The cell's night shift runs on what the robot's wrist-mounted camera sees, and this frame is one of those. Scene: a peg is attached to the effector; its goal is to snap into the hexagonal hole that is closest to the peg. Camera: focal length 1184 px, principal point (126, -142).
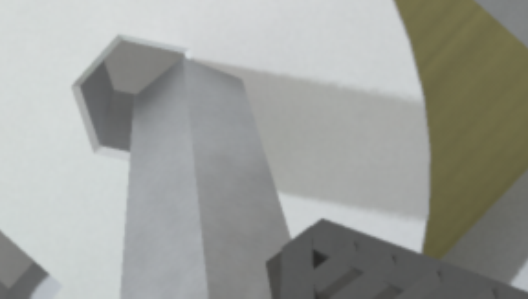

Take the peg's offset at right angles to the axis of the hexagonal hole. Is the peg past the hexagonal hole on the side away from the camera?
Yes

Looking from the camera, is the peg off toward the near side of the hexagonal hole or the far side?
Far side

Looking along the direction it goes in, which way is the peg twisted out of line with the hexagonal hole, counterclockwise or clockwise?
It's twisted 9° clockwise out of line.

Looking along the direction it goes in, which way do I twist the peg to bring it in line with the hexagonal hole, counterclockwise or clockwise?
Twist it 9° counterclockwise.

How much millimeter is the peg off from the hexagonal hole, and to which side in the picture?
7 mm to the right

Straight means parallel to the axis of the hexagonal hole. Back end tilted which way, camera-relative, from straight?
Toward the camera.

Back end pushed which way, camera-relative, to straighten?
Away from the camera.

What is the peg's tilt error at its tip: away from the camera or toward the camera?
The tip is off by 2° away from the camera.

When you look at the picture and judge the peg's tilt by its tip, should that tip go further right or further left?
The tip should go further right.
